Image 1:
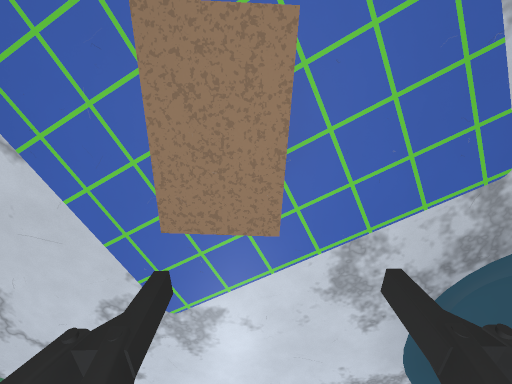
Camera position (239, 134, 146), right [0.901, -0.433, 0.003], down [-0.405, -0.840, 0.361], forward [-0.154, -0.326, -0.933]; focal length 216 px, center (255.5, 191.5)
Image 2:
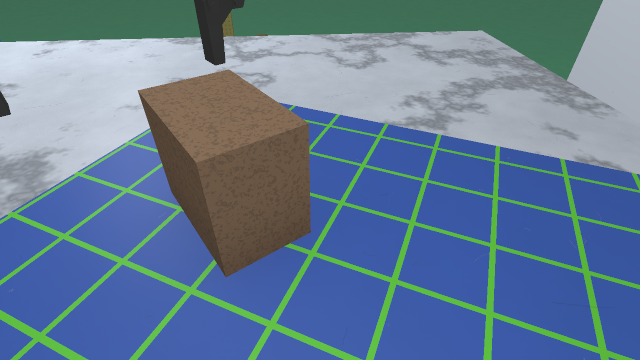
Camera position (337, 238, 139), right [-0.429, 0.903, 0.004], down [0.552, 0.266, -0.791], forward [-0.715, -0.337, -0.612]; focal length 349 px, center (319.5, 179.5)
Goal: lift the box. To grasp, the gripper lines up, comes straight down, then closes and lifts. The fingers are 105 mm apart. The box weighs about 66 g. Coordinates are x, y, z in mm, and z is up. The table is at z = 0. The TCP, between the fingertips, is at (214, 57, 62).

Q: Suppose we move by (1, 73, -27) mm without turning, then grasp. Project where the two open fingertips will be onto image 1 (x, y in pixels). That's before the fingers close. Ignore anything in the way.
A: (110, 139) and (319, 137)

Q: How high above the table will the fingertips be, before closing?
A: 34 mm

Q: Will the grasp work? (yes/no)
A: yes

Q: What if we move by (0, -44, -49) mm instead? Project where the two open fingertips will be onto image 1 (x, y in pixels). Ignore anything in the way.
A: (225, 274) and (362, 273)

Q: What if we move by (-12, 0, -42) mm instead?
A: (179, 242) and (332, 240)

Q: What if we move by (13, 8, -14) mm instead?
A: (192, 243) and (388, 241)

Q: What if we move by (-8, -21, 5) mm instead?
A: (177, 324) and (383, 322)

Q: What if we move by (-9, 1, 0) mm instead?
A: (155, 286) and (365, 284)

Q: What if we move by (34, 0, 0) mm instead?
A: (231, 258) and (453, 256)

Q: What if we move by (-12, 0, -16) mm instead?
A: (164, 268) and (347, 267)

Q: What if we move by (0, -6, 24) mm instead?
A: (159, 337) and (419, 334)
